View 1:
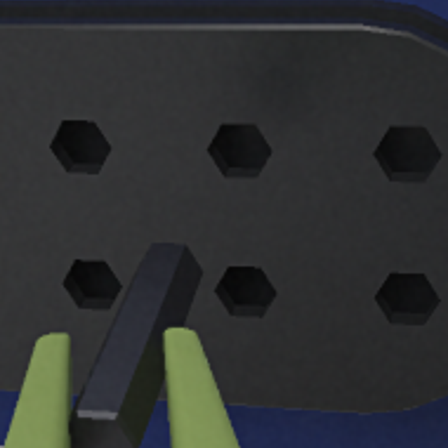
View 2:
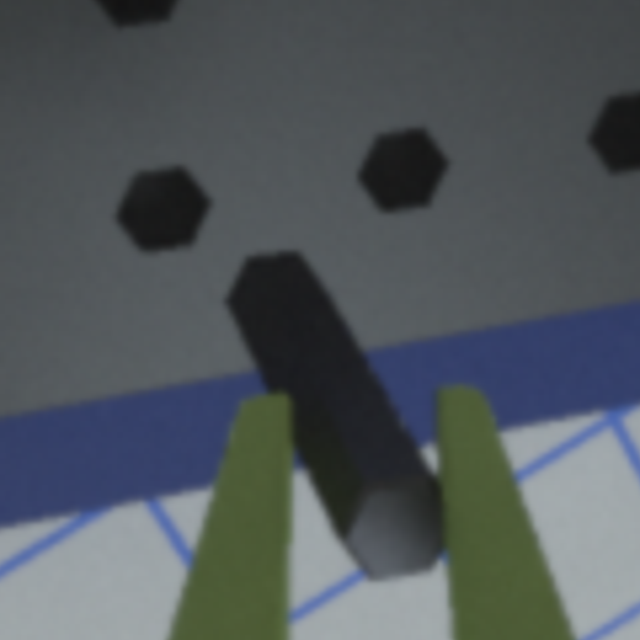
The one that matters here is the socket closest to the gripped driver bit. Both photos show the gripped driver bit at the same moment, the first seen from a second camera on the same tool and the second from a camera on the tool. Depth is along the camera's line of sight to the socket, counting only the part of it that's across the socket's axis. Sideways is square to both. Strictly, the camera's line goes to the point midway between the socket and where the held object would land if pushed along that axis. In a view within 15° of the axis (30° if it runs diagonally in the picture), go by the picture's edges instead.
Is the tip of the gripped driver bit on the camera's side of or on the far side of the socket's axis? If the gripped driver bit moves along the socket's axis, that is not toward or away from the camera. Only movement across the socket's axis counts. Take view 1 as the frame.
far side
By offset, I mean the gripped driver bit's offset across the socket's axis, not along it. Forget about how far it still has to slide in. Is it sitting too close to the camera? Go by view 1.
No
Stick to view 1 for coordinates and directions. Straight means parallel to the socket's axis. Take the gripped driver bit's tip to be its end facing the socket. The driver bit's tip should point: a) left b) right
b
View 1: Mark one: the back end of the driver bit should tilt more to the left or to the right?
left
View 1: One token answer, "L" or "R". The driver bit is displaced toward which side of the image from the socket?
L
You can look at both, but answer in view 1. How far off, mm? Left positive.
1.0 mm
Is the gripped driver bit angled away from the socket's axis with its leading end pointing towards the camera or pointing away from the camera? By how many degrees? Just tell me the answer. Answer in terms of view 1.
away, 1 deg
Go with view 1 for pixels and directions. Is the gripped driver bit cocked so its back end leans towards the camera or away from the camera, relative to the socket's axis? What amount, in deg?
towards, 1 deg
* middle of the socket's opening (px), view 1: [239, 150]
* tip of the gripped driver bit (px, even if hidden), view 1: [170, 268]
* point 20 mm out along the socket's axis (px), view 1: [207, 216]
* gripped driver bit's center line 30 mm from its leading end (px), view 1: [111, 413]
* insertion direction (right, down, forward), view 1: [0.24, -0.39, 0.89]
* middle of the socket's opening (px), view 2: [163, 210]
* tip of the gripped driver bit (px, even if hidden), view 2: [274, 292]
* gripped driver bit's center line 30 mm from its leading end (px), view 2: [378, 488]
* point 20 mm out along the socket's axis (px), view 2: [218, 303]
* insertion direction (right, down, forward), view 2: [-0.28, -0.33, 0.90]
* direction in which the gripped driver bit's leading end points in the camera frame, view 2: [-0.24, -0.33, 0.91]
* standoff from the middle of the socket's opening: 26.8 mm
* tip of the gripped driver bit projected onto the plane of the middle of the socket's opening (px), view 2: [193, 167]
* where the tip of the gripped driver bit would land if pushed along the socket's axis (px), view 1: [218, 174]
